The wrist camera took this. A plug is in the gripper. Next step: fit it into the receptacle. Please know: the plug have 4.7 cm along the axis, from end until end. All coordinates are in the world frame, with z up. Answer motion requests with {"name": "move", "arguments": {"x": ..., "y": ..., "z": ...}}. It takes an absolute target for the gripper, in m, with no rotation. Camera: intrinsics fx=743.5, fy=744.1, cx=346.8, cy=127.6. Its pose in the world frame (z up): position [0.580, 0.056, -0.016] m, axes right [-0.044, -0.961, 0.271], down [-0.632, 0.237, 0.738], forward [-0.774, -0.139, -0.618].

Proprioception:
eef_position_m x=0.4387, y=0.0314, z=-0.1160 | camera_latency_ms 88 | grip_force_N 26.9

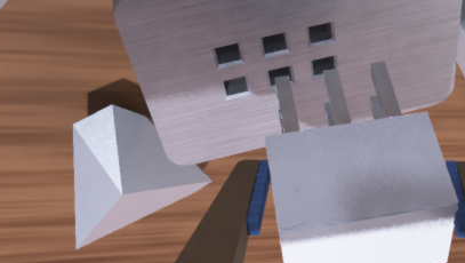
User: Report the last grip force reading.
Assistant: 26.9 N

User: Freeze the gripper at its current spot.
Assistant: {"name": "move", "arguments": {"x": 0.4387, "y": 0.0314, "z": -0.1160}}

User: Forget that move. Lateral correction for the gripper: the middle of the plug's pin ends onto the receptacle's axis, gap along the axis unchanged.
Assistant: {"name": "move", "arguments": {"x": 0.4412, "y": 0.0423, "z": -0.1160}}
